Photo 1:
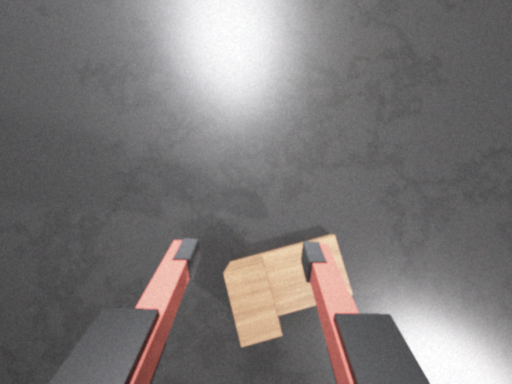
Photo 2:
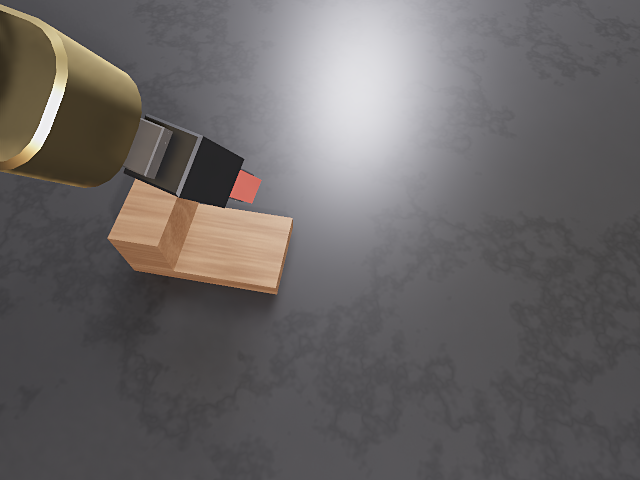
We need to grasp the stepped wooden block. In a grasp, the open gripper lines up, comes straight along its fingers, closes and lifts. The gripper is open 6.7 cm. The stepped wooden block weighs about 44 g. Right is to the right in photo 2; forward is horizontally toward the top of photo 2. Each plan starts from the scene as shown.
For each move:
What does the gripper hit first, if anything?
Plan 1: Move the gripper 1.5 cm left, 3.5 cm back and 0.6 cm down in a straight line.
Nothing
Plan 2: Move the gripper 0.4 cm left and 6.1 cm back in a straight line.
Nothing
